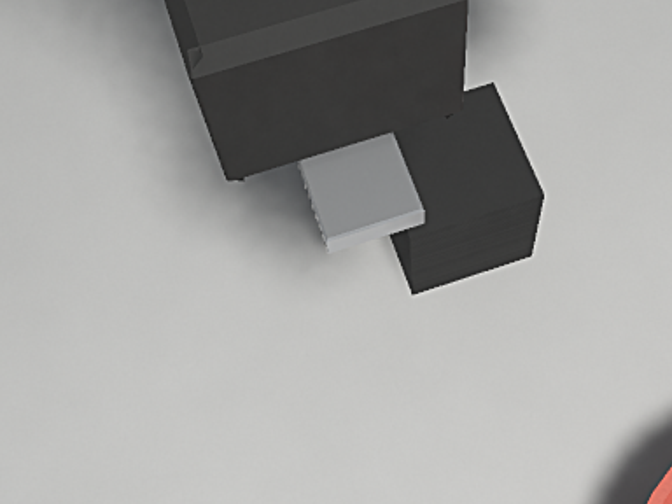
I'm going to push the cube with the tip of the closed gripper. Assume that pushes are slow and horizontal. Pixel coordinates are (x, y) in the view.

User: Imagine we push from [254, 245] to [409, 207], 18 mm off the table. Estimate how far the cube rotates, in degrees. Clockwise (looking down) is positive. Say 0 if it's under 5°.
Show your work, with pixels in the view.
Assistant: In the view, it goes mostly right.
The center of mass is at [451, 191]. Projected to the push's height, it's at [451, 196].
The push's line passes through the center of mass.
Pushing right, through the center of mass, slides it with almost no turn.
Answer: 0
